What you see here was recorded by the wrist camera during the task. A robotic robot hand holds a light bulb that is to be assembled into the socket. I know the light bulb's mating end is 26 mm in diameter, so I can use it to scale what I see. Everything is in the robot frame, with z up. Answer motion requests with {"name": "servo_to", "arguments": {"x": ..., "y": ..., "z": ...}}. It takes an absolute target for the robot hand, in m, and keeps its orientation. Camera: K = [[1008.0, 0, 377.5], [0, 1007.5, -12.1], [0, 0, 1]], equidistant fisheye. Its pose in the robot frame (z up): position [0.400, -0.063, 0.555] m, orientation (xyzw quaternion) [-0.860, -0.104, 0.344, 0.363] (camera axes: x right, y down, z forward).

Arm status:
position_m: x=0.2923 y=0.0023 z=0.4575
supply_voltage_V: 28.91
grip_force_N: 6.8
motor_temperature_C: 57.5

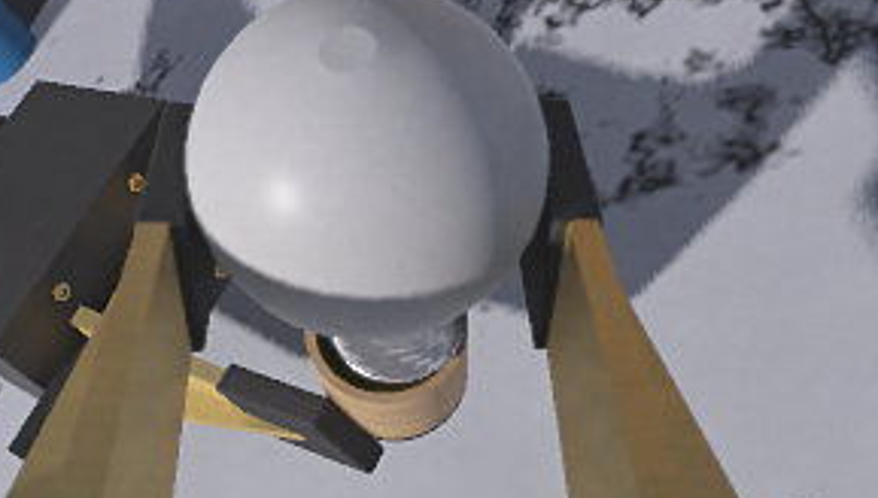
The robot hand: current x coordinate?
0.2923 m

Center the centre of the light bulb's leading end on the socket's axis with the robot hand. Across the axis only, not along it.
{"name": "servo_to", "arguments": {"x": 0.2904, "y": 0.0015, "z": 0.4586}}
